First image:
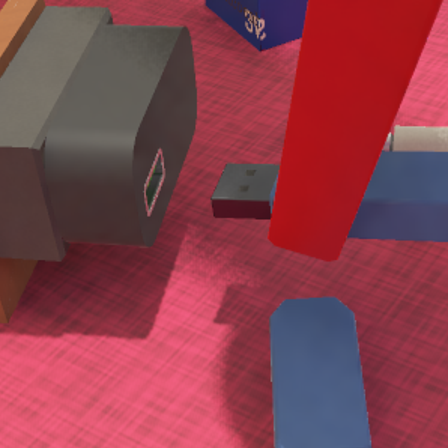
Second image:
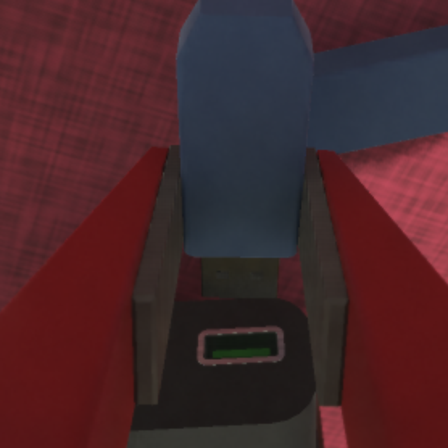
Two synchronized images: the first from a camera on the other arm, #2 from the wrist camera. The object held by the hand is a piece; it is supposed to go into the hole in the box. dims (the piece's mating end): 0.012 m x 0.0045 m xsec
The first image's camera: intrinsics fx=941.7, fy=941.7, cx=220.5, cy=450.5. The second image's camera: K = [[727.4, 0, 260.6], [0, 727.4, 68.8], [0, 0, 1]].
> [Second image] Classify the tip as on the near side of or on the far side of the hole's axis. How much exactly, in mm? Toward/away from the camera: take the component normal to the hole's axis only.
Far side, 1 mm
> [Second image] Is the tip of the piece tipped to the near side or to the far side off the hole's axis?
Far side
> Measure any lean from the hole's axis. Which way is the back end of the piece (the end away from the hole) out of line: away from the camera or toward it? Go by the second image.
Toward it
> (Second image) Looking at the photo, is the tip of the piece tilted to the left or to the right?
To the left.
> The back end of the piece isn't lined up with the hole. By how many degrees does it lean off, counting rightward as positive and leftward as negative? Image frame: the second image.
+3°
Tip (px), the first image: (219, 190)
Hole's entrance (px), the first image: (154, 182)
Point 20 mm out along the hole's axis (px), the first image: (255, 187)
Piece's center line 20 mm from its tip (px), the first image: (322, 192)
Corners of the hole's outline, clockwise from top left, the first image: (160, 152), (163, 174), (148, 212), (145, 190)
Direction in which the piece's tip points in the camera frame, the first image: [-0.96, -0.10, 0.27]
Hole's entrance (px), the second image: (240, 345)
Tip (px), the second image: (239, 287)
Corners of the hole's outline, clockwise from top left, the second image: (204, 334), (277, 331), (278, 356), (203, 360)
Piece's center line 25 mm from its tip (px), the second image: (242, 172)
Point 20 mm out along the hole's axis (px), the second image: (234, 259)
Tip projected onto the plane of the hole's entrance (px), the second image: (243, 341)
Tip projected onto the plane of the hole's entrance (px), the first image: (154, 186)
